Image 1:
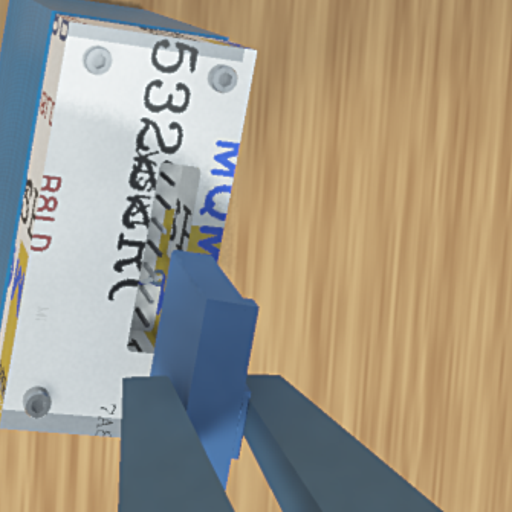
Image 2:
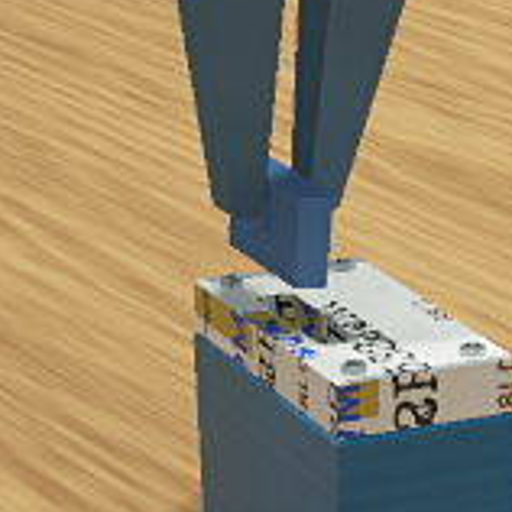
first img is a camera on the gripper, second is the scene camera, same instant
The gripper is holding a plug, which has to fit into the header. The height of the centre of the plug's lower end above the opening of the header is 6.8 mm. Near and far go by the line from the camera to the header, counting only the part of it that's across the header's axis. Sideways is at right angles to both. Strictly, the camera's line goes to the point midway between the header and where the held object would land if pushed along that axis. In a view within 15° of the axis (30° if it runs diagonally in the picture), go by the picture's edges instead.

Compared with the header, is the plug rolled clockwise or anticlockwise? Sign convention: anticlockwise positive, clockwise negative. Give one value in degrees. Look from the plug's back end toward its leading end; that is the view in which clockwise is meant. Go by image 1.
0
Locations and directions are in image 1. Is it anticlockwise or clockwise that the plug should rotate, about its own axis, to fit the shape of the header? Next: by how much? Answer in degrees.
0°
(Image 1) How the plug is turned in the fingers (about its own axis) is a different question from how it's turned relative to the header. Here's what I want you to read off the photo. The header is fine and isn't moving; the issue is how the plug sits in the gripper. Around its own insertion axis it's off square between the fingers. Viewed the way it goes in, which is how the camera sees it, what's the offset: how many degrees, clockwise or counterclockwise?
11 degrees clockwise
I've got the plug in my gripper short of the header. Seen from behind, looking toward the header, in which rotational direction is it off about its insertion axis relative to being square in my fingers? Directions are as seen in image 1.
Clockwise
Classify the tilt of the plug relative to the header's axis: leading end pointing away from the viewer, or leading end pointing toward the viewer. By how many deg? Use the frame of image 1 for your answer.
5° away
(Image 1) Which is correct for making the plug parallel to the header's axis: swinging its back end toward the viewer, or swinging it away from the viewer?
away
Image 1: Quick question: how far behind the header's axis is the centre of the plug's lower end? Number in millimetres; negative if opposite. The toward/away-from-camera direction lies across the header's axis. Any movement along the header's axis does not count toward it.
8.6
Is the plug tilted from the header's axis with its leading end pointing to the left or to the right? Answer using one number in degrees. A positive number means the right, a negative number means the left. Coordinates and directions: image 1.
5
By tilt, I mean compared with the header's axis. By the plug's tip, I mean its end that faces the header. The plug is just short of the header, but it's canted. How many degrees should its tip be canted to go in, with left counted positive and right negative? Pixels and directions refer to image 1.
+5°
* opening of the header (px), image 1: [163, 259]
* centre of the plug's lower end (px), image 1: [174, 348]
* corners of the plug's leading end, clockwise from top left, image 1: [171, 248], [213, 255], [178, 448], [137, 441]
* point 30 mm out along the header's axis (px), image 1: [262, 378]
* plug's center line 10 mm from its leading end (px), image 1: [195, 391]
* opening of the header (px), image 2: [306, 318]
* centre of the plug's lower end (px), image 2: [276, 265]
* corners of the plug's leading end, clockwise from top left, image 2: [226, 244], [260, 243], [328, 288], [292, 289]
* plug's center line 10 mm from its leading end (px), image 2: [280, 210]
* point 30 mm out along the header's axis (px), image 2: [299, 149]
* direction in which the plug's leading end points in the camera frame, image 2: [-0.10, 0.90, 0.43]
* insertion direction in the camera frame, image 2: [0.02, 0.88, 0.47]
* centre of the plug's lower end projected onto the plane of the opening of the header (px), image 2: [278, 302]
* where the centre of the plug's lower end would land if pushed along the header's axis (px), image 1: [157, 323]
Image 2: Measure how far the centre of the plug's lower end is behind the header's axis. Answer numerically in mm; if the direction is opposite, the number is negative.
10.2
